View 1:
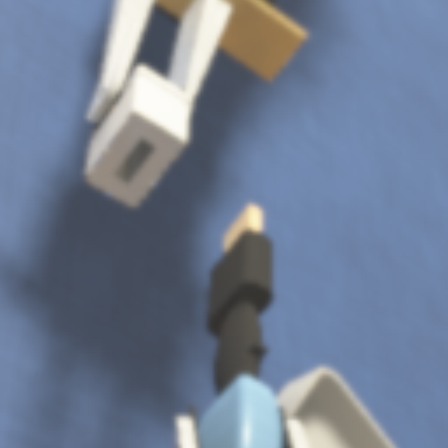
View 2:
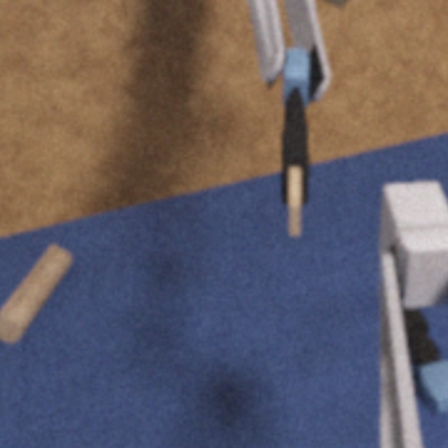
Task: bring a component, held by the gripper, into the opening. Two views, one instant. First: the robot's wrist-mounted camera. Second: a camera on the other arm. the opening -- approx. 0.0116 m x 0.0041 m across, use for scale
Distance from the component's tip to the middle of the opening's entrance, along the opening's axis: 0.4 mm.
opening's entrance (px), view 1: x=134, y=161
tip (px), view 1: x=242, y=222
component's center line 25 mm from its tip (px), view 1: x=240, y=280
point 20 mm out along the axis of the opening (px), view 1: x=129, y=210
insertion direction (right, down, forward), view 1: [0.08, -0.65, 0.75]
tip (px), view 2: x=294, y=220
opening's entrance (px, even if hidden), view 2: x=407, y=216
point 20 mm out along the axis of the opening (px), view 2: x=392, y=174
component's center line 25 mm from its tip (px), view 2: x=295, y=165
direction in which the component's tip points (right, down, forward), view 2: [0.03, 0.63, -0.77]
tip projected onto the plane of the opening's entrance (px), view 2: x=295, y=221
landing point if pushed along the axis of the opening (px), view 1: x=242, y=221

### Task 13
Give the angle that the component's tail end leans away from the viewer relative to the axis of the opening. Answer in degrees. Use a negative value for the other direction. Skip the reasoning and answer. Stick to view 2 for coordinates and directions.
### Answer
0

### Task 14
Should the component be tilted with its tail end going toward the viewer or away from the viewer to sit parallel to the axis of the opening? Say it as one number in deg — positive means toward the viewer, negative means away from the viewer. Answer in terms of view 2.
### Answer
0

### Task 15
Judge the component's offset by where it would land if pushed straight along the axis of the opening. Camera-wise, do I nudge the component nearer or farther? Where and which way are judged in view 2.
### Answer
farther

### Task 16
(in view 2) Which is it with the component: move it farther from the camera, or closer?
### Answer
Move it farther from the camera, 7.1 mm.

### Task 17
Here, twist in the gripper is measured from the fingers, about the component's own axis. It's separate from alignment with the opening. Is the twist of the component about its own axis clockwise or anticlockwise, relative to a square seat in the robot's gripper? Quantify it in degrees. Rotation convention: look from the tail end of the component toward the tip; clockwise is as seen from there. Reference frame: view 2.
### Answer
29° clockwise
